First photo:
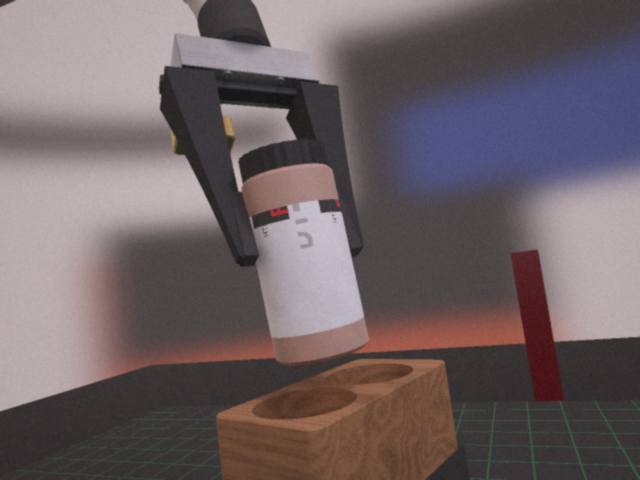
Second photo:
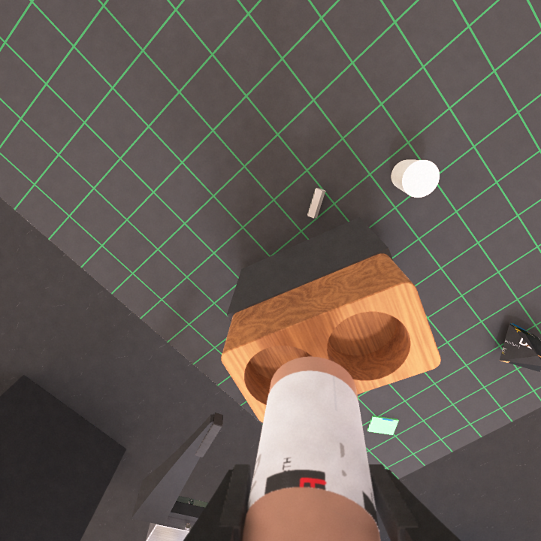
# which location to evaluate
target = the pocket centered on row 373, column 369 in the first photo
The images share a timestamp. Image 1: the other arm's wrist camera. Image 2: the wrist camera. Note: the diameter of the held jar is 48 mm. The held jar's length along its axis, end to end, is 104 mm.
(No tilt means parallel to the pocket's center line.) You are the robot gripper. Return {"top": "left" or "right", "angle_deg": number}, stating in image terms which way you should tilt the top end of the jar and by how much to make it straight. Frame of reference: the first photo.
{"top": "right", "angle_deg": 5}
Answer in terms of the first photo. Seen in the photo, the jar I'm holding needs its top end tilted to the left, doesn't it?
No
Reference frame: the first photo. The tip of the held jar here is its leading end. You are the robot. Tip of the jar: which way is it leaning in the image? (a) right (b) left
a
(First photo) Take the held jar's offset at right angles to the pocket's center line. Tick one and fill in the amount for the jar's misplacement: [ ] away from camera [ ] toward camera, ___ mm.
Toward camera, 29.5 mm
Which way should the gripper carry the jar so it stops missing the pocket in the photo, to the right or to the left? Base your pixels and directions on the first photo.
It should carry it to the right.
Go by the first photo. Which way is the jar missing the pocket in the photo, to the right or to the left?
It's missing it to the left.
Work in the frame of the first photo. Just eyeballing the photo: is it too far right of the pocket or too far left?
It's too far left.
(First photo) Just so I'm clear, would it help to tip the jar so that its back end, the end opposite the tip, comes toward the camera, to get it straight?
No
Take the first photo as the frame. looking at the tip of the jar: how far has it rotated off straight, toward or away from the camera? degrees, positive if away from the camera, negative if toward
+2°
